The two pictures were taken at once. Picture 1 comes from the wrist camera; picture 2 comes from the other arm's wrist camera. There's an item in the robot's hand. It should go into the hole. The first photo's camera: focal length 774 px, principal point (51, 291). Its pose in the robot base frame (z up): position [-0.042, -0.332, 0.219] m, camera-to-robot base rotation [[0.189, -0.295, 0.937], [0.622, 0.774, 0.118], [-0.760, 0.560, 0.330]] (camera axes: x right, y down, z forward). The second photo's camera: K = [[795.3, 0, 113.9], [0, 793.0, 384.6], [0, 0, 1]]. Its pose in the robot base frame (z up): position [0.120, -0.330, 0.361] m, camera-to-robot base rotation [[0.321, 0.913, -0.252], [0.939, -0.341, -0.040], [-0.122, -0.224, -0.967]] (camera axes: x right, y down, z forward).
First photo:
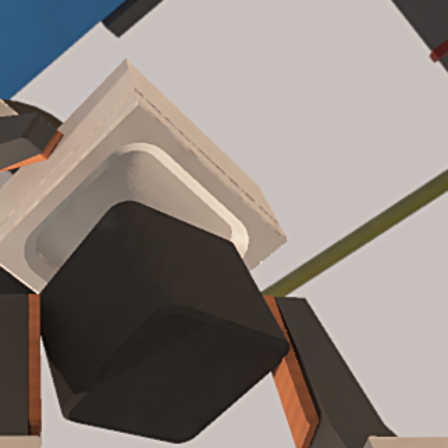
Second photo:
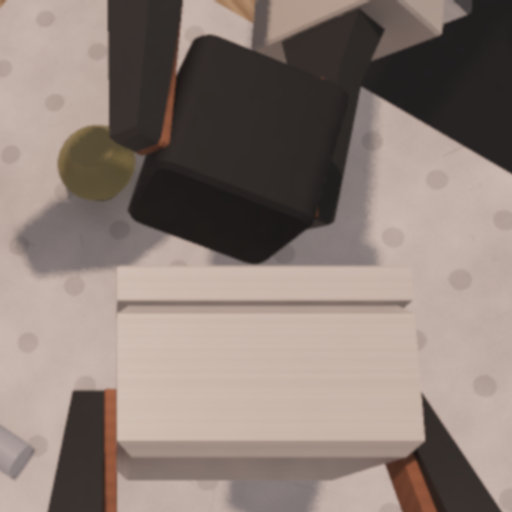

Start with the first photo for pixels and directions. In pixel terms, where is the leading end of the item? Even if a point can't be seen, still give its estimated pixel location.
(133, 275)
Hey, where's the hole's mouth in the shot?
(135, 248)
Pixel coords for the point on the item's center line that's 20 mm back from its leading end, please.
(174, 377)
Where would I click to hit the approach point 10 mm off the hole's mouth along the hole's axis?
(142, 279)
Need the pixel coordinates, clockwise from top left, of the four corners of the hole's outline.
(25, 252), (137, 144), (246, 243), (134, 336)
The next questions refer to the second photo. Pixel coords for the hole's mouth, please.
(240, 308)
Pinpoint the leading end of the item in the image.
(212, 221)
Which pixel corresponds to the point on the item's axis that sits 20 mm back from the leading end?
(248, 106)
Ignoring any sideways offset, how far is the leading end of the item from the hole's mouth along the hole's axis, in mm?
14.2 mm
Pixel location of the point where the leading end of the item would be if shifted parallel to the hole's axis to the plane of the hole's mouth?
(214, 310)
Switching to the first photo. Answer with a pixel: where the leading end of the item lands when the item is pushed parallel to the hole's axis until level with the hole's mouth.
(125, 231)
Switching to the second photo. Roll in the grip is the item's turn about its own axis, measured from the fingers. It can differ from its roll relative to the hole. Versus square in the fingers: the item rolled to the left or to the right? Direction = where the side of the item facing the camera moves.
Left
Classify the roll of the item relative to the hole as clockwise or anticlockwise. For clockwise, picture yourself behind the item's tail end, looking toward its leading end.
Anticlockwise
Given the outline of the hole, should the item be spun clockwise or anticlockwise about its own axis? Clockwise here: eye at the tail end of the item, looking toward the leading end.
Clockwise
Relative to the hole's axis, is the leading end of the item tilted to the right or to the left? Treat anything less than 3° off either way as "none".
Left
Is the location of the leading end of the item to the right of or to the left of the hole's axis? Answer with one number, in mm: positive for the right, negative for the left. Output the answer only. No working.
-3.8
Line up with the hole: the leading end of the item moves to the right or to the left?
Right
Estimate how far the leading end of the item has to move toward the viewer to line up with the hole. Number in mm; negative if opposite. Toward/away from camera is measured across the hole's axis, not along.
0.5
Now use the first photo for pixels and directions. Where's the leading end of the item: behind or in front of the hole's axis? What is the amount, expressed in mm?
In front, 3.7 mm
